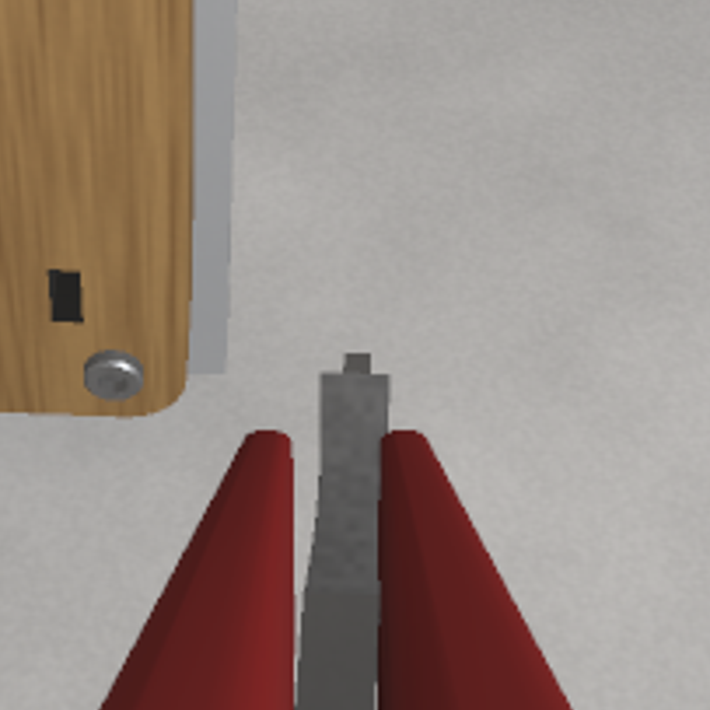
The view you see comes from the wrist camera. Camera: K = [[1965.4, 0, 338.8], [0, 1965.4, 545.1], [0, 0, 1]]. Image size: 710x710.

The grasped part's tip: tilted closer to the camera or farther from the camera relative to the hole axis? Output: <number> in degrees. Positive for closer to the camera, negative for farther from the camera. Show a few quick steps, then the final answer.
Tip at (357,375)
20 mm back along its center line: (343,603)
If it were straight, that would be at (360,604)
The difference has a component of 0.2 px closer to the camera
At about 8.81 px/mm, that's 0.2 / 8.81 = 0.0 mm
Its tail end leans asin(0.0 / 20) = 0° that way
So: 0

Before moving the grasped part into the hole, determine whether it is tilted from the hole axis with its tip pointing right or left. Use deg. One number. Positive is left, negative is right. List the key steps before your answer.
Tip at (357,375)
20 mm back along its center line: (343,603)
If it were straight, that would be at (360,604)
The difference has a component of 16.2 px left
At about 15.22 px/mm, that's 16.2 / 15.22 = 1.1 mm
Its tail end leans asin(1.1 / 20) = 3° that way, so its tip points right
So: -3

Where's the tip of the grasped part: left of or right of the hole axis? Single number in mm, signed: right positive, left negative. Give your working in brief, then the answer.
Tip at (357,375), hole at (65,296)
Gap along the axis ≈ 5.7 mm
Pushed straight in, it lands at (357,317)
Its miss has a component of 292.1 px right
Scale that way ≈ 13.76 px/mm
Offset = 292.1 / 13.76 = 21.2 mm
So: 21.2

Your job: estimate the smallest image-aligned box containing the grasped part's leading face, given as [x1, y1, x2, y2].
[344, 351, 371, 398]

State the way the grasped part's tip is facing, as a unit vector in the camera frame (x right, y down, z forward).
[0.05, -0.80, 0.60]

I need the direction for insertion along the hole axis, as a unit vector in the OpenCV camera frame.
[0.00, -0.80, 0.60]

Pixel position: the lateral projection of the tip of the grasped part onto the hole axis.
(59,355)

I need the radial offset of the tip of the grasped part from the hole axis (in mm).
21.2 mm
